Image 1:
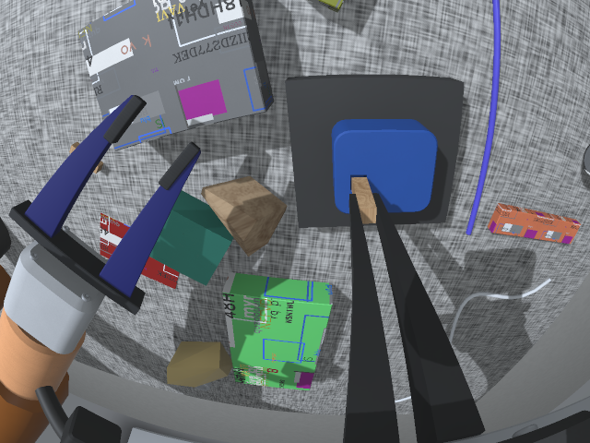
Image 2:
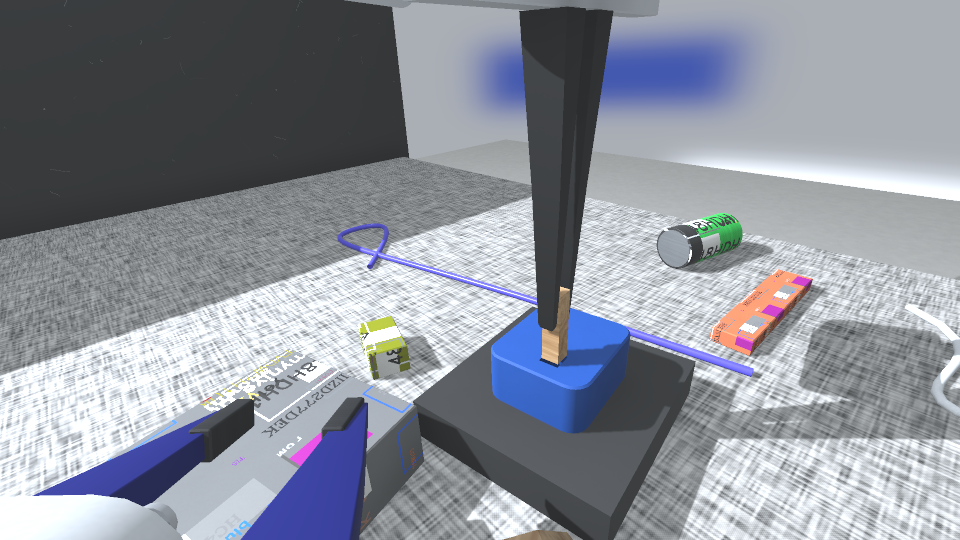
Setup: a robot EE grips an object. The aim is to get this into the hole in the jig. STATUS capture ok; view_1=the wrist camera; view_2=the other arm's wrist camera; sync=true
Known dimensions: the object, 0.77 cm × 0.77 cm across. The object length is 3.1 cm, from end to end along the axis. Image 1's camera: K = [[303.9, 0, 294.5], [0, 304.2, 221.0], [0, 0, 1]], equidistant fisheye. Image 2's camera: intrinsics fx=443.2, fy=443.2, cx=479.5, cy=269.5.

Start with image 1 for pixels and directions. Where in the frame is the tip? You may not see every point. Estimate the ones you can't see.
(359, 184)
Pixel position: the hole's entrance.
(358, 182)
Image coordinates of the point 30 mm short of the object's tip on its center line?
(367, 214)
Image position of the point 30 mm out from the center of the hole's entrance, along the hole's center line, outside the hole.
(366, 212)
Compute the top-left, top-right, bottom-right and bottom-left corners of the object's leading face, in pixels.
(351, 177), (366, 177), (366, 190), (351, 190)
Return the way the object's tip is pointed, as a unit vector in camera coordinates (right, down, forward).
[0.07, -0.54, 0.84]
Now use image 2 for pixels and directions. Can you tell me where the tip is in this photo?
(554, 356)
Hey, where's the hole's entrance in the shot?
(553, 358)
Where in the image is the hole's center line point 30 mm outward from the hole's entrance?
(555, 296)
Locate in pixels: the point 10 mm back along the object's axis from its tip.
(555, 336)
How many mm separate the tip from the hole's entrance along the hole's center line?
1.2 mm
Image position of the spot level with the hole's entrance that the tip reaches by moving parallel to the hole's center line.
(554, 358)
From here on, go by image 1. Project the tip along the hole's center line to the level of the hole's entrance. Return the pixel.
(358, 183)
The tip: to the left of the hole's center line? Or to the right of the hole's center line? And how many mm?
right, 0.1 mm
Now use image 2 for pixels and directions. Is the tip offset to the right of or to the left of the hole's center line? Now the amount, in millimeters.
right, 0.3 mm
